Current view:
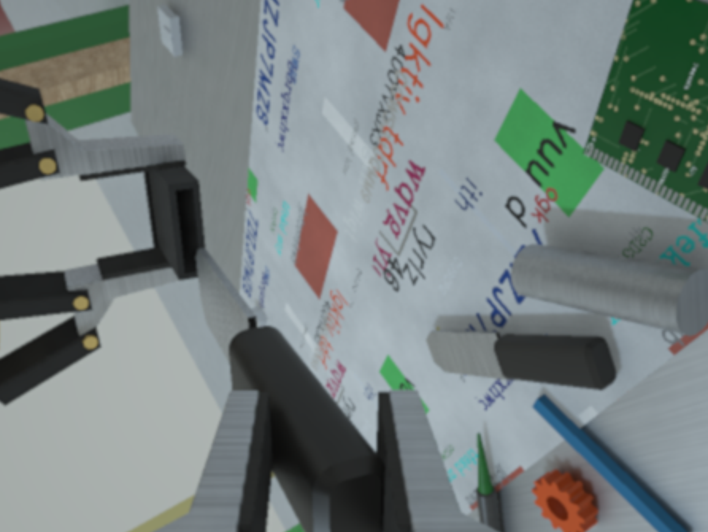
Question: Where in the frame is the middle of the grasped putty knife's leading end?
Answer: [199, 277]
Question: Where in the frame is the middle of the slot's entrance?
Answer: [188, 232]
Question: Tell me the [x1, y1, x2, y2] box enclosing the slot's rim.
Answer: [175, 188, 201, 274]
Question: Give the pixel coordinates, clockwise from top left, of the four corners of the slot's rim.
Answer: [175, 190], [193, 188], [201, 271], [184, 274]
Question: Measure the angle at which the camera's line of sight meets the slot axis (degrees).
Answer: 22°
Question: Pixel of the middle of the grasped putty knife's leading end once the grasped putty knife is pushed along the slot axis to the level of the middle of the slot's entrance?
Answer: [193, 267]
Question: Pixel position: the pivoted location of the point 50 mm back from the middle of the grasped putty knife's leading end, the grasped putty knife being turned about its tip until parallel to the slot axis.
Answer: [248, 352]
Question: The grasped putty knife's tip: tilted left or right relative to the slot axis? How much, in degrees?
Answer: right, 1°
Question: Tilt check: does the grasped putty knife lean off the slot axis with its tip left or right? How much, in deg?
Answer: right, 1°
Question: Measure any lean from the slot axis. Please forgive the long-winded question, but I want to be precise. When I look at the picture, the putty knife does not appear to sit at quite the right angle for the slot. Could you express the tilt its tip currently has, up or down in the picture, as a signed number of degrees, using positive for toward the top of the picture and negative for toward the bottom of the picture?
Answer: -2°
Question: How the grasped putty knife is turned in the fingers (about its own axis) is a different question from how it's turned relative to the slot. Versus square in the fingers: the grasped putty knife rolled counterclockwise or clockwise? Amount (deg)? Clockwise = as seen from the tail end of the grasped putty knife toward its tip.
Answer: counterclockwise, 1°
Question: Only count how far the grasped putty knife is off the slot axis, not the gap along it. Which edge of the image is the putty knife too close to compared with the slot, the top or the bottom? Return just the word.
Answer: bottom
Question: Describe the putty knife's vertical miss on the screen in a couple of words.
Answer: Too far down
